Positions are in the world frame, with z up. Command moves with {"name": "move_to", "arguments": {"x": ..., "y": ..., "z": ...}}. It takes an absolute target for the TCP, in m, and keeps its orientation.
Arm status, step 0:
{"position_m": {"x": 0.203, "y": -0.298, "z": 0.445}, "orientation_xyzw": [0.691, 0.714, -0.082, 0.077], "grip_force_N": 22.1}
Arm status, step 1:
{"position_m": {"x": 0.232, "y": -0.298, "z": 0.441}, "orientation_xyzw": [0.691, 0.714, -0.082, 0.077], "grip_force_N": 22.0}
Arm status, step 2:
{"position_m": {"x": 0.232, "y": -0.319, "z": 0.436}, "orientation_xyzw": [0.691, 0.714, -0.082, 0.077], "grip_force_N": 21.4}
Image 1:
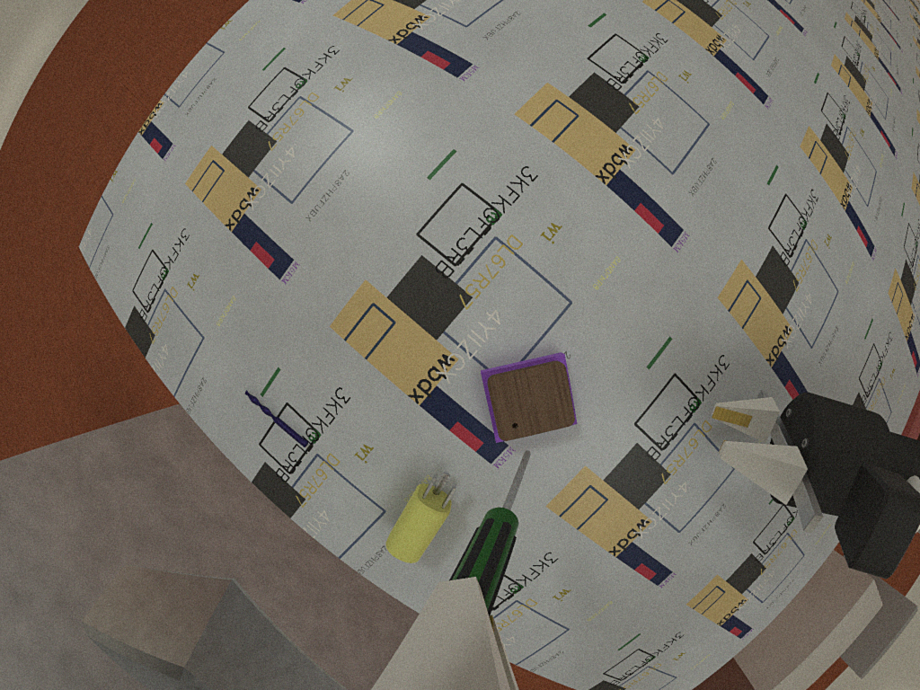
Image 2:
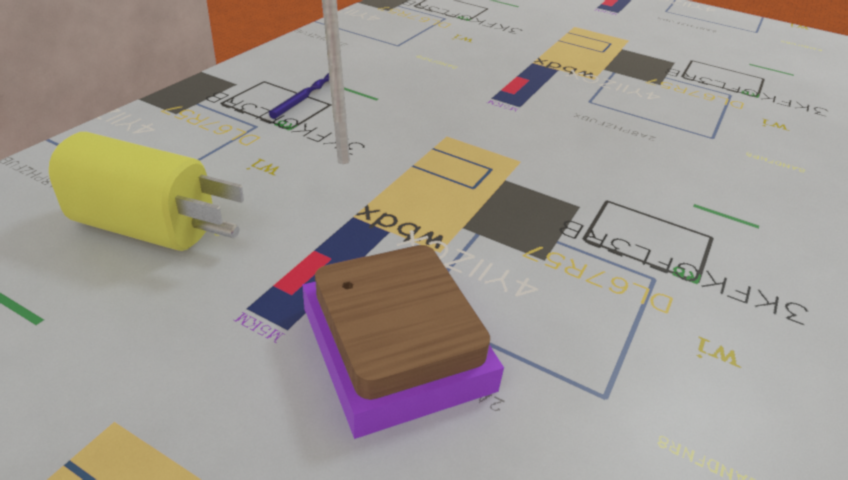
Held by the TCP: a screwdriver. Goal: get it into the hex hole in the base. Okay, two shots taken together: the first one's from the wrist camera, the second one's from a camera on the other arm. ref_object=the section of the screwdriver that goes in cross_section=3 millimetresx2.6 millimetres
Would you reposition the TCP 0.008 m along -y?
{"name": "move_to", "arguments": {"x": 0.232, "y": -0.327, "z": 0.436}}
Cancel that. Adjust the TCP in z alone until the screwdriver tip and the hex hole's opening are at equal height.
{"name": "move_to", "arguments": {"x": 0.232, "y": -0.319, "z": 0.394}}
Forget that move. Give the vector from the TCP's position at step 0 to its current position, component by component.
{"x": 0.029, "y": -0.021, "z": -0.009}
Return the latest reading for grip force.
21.4 N
